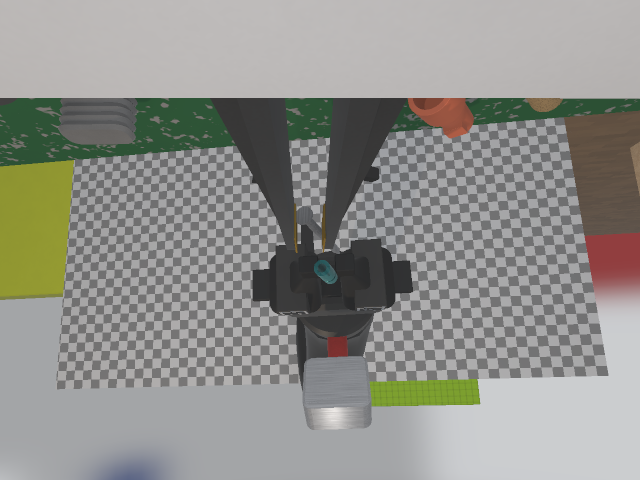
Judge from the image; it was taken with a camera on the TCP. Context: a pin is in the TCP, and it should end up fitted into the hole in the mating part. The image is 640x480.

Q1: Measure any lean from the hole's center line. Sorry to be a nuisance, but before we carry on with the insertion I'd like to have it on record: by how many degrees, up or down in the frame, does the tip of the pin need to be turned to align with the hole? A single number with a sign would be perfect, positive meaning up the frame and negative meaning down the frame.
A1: +10°

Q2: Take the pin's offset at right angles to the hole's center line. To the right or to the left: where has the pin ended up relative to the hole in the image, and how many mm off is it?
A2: To the right, 8 mm

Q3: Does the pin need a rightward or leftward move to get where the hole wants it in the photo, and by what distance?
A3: Leftward, 8 mm

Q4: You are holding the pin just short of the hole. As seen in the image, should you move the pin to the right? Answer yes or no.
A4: No

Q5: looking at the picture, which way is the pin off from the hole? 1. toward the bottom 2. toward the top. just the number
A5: 2

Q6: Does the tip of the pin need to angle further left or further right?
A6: Further left

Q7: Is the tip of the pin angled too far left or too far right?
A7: Too far right
